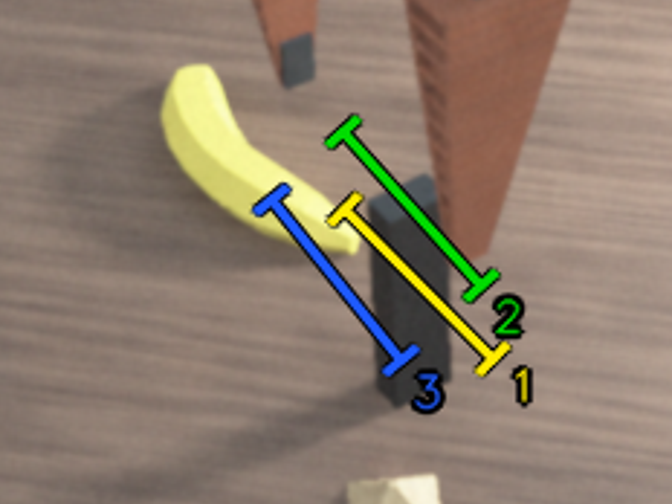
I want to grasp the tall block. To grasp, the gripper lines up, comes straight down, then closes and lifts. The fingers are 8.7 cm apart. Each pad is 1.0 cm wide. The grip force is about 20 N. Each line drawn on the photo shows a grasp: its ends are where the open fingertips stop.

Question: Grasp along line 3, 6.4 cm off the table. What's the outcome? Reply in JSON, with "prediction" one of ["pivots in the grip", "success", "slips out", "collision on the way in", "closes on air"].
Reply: {"prediction": "closes on air"}
